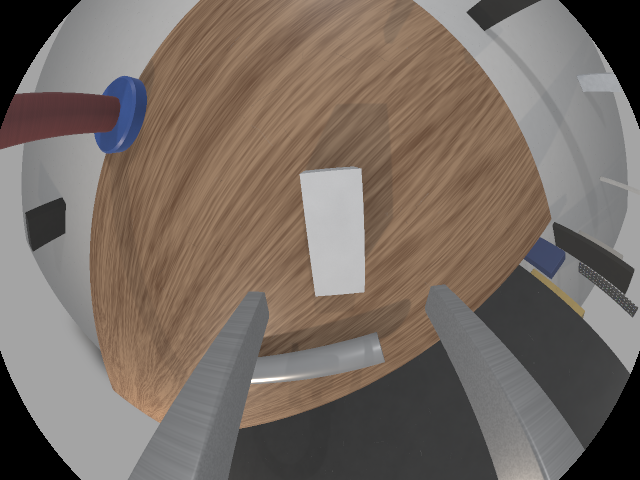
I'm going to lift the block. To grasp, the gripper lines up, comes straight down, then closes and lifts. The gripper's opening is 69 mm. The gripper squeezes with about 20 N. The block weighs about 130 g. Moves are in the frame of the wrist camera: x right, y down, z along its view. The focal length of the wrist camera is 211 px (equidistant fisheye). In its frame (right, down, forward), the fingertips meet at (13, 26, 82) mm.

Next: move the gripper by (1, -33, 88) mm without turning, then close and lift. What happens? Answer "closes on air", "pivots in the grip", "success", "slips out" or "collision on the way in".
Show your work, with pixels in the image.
Open fingertips: (294, 231) and (377, 229)
Their height above the table: 13 mm
Way in: clear.
The fingers overlap it by 23 mm from their tips.
Width at the pads: 40 mm
Once gripped, the pads press on it head-on.
Weight: about 130 g
Center of mass: (335, 231), 2 mm horizontally from the middle of where it's gripped
The pads can hold that.
Answer: success
